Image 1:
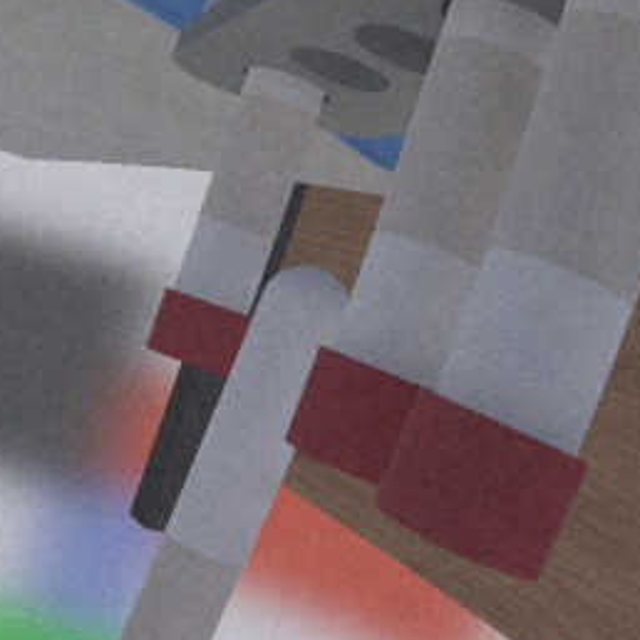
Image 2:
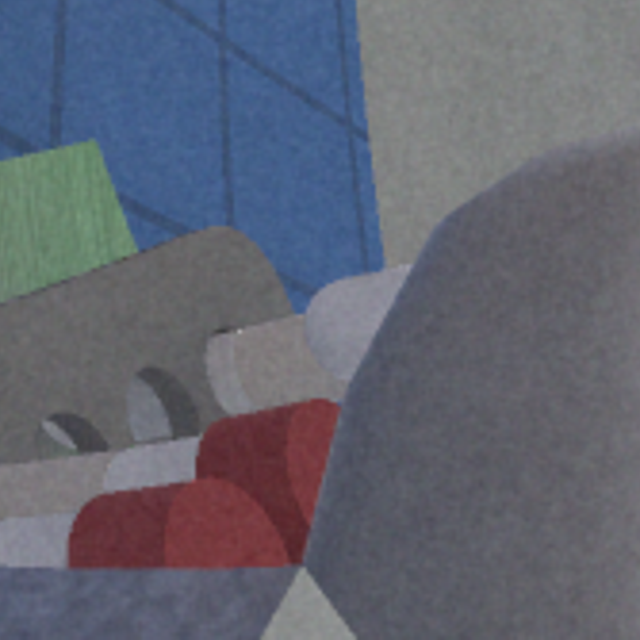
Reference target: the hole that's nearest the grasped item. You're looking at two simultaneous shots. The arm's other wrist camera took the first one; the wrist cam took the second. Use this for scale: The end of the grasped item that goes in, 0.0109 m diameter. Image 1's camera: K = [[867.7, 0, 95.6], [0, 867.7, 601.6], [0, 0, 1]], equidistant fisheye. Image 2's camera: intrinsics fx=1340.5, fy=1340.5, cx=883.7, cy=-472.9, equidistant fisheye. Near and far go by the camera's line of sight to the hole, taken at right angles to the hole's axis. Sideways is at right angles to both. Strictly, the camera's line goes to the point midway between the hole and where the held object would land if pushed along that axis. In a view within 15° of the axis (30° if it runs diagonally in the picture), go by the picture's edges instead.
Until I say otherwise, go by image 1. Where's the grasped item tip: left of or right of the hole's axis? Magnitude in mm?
right, 6 mm
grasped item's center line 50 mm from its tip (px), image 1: (166, 635)
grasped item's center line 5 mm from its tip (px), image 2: (355, 331)
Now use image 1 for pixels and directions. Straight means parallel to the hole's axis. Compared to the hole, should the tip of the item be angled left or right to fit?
Left.
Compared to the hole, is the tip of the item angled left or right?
Right.
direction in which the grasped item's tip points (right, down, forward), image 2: [-0.94, 0.35, 0.00]
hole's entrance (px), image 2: (165, 420)
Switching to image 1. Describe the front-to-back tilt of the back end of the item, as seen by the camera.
Leaning toward the camera
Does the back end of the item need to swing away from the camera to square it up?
Yes
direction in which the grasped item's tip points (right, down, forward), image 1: [0.35, -0.88, -0.32]
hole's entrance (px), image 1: (340, 70)
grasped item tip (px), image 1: (321, 269)
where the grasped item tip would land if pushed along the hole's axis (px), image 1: (384, 88)
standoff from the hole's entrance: 25 mm
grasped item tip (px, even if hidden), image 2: (315, 338)
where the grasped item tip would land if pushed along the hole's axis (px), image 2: (137, 378)
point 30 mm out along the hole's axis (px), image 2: (388, 372)
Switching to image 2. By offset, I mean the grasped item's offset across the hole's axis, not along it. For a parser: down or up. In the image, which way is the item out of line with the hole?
up
